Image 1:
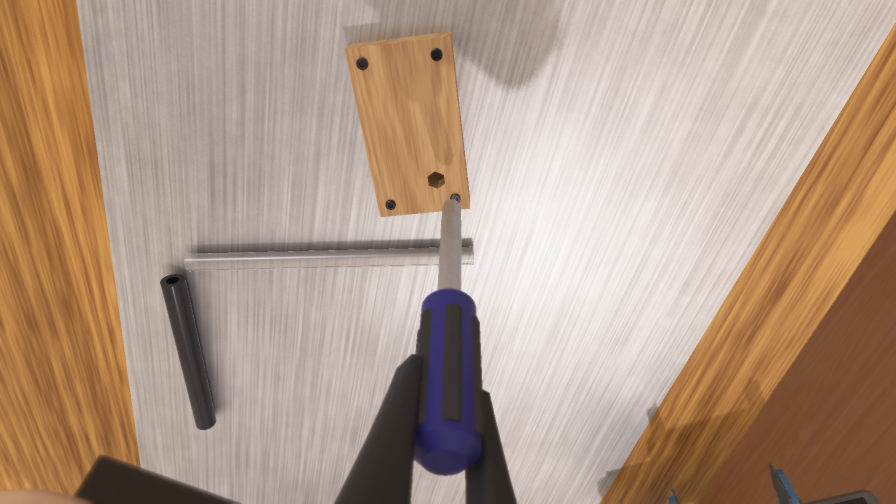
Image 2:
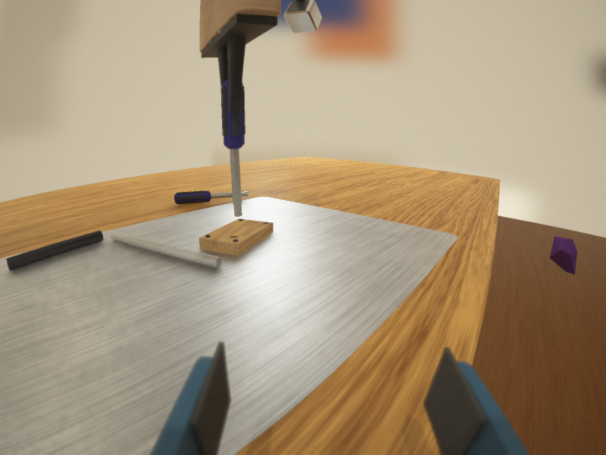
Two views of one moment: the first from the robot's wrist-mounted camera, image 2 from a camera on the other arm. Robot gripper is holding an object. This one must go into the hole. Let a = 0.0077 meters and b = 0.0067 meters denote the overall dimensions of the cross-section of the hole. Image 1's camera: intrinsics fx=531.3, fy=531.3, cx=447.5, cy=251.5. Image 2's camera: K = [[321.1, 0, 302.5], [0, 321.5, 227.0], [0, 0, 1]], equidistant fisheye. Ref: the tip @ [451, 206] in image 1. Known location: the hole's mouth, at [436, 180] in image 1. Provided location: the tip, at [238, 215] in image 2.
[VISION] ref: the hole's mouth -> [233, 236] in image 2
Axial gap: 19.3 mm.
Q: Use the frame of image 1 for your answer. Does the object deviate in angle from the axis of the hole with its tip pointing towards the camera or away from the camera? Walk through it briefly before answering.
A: Tip at [451, 206]
50 mm back along its center line: [449, 294]
If it were straight, that would be at [445, 282]
The difference has a component of 11.8 px away from the camera
At about 2.78 px/mm, that's 11.8 / 2.78 = 4.2 mm
Its rear end leans asin(4.2 / 50) = 5° that way, so its tip points towards the camera
So: Towards
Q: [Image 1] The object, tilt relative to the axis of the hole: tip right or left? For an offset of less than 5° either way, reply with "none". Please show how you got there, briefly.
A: Tip at [451, 206]
50 mm back along its center line: [449, 294]
If it were straight, that would be at [445, 282]
The difference has a component of 4.8 px right
At about 3.4 px/mm, that's 4.8 / 3.4 = 1.4 mm
Its rear end leans asin(1.4 / 50) = 2° that way, so its tip points left
So: none
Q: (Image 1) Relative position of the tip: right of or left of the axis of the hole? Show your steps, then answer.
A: Tip at [451, 206], hole at [436, 180]
Gap along the axis ≈ 19.3 mm
Pushed straight in, it lands at [453, 184]
Its miss has a component of 17.3 px right
Scale that way ≈ 2.48 px/mm
Offset = 17.3 / 2.48 = 7.0 mm
So: Right
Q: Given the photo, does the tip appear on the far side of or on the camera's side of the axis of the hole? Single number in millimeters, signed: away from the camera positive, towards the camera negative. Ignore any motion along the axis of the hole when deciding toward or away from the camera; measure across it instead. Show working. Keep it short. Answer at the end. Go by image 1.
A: Image 1: tip at [451, 206], hole at [436, 180]
Image 2: tip at [238, 215], hole at [233, 236]
Let g be the gap along the axis, d the offset away from image 1's camera, and s the offset to the right in image 1
s ≈ 7.0 mm
In image 1 it looks 8.6 mm out along the axis: 0.41 g + 0.91 d - 0.04 s = 8.6
In image 2 it looks 16.6 mm out along the axis: 0.95 g - 0.22 d - 0.22 s = 16.6
Solving: g = 19.3 mm, d = 1.0 mm
So: 1.0
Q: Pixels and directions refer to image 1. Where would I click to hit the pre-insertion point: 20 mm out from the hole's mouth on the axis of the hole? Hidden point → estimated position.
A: [433, 202]
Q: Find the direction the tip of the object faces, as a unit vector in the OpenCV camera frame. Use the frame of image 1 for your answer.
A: [0.02, -0.59, 0.80]
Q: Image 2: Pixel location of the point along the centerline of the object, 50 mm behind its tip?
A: [234, 152]
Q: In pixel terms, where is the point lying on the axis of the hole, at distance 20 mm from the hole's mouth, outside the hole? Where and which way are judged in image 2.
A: [232, 213]
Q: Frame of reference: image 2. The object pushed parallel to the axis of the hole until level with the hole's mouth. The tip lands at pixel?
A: [239, 238]
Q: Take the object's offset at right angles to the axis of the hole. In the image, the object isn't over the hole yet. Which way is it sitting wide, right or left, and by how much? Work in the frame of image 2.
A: Right, 4.2 mm
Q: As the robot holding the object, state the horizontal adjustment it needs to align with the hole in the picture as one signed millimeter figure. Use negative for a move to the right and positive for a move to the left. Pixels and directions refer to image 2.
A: +4.2 mm
